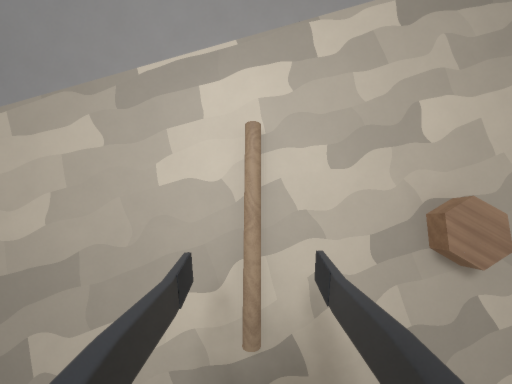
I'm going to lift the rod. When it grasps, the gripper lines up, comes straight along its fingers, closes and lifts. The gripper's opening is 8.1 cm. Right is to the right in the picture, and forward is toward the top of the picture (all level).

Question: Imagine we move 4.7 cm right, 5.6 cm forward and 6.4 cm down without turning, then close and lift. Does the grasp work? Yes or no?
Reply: No

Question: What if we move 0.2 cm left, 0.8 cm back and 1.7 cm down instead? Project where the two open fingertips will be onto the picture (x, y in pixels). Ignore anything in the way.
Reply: [196, 273] and [306, 272]

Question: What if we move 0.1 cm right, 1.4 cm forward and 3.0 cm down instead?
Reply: [206, 241] and [305, 239]

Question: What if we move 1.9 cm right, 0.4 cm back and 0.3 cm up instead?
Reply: [221, 274] and [346, 272]

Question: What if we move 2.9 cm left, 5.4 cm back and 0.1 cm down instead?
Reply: [141, 357] and [271, 354]
